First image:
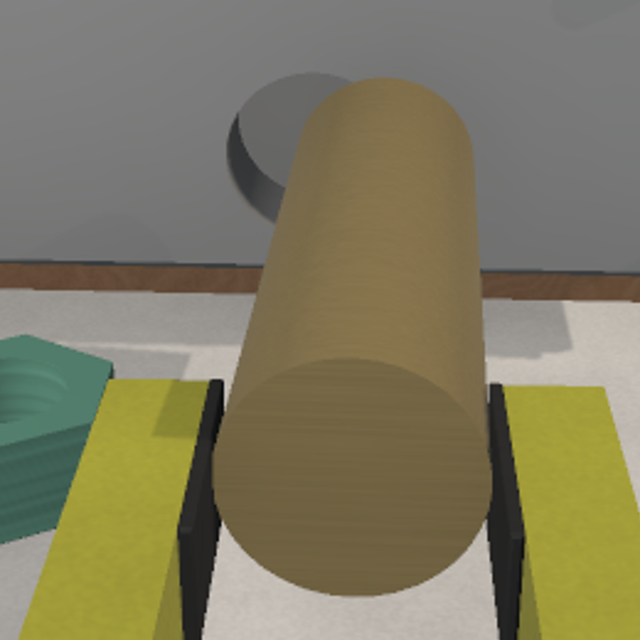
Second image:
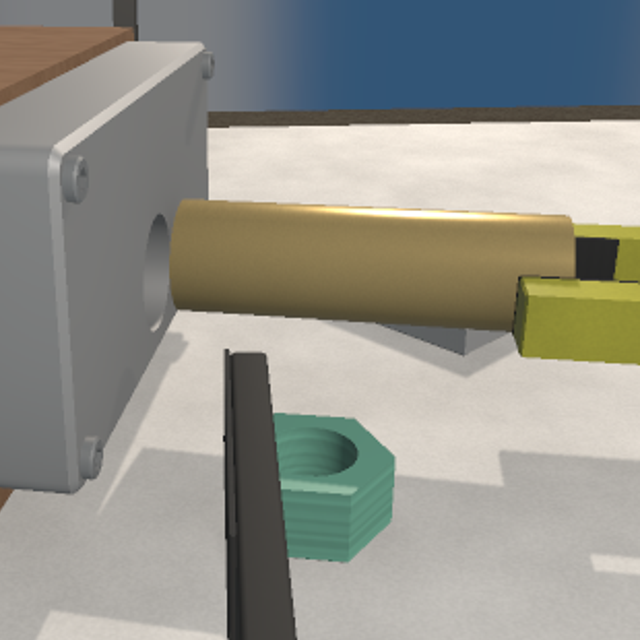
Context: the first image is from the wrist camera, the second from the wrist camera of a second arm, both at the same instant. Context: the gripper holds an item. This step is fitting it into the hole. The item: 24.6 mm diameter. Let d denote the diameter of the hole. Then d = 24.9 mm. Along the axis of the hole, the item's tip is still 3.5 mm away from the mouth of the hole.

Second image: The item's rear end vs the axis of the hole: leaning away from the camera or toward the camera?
toward
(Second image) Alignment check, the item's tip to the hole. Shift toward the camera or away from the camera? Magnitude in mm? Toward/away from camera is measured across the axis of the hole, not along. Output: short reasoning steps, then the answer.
The second image: tip at (182, 254), hole at (157, 272)
The first image: tip at (384, 163), hole at (314, 157)
Let g be the gap along the axis, d the offset away from the second image's camera, and s the offset downward in the second image
s ≈ -4.1 mm
In the second image it looks 5.4 mm out along the axis: 0.98 g + 0.22 d = 5.4
In the first image it looks 9.7 mm across the axis (right is positive): 0.98 d - 0.21 s = 9.7
Solving: g = 3.5 mm, d = 9.0 mm
Answer: toward, 9.0 mm
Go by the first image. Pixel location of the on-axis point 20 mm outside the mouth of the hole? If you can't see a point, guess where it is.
(305, 213)
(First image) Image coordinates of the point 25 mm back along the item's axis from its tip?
(377, 234)
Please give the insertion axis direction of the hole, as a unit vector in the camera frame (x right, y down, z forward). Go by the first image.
[0.03, -0.42, 0.91]
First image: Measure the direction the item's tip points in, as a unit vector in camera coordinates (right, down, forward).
[0.06, -0.42, 0.91]
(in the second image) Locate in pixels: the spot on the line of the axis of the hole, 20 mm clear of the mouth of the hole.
(251, 277)
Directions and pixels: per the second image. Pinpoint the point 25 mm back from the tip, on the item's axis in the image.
(296, 260)
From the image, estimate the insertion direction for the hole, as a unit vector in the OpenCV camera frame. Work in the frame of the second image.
[-0.98, -0.05, 0.17]
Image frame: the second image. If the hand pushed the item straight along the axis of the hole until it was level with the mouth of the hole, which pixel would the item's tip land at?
(167, 253)
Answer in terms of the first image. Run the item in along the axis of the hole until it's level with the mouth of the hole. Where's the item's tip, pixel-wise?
(385, 154)
